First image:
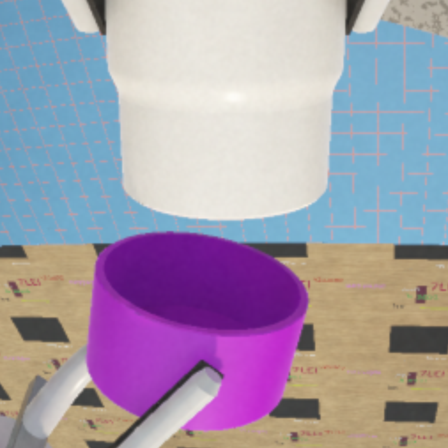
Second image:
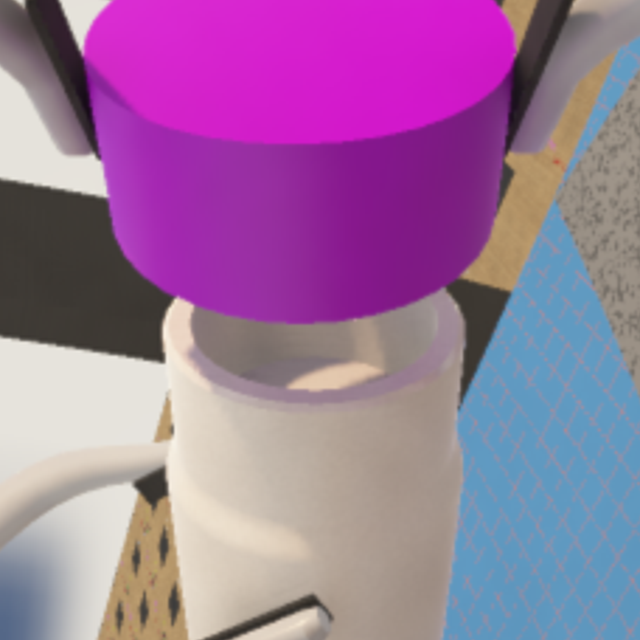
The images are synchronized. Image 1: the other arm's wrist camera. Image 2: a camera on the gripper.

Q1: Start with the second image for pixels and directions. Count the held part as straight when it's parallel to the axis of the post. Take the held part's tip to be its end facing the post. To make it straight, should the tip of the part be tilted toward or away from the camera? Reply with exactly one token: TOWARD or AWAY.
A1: TOWARD
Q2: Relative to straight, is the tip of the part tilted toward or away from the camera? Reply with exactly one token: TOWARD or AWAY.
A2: AWAY
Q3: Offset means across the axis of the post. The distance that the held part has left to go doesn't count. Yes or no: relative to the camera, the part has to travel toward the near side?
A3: No
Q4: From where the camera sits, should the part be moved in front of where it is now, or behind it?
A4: behind
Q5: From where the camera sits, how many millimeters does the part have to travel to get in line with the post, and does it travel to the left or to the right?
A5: 1.0 mm, to the right
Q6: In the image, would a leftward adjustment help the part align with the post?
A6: No
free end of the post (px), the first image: (225, 183)
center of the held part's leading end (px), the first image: (203, 276)
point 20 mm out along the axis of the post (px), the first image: (224, 278)
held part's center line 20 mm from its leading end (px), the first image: (187, 359)
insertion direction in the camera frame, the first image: [0.00, -0.86, -0.50]
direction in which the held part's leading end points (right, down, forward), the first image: [0.18, -0.85, -0.49]
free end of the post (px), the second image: (313, 316)
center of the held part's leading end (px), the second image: (303, 195)
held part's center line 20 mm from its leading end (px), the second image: (299, 40)
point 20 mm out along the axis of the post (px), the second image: (311, 171)
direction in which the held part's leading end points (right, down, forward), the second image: [0.05, 0.53, 0.84]
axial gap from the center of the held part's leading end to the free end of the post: 19.1 mm
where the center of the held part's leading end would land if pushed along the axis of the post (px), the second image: (305, 335)
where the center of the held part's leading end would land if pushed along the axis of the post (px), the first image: (202, 185)
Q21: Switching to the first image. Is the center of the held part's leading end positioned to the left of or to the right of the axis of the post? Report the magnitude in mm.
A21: left, 4.3 mm
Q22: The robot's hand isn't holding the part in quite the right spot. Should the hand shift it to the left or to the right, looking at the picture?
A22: It should shift it to the right.
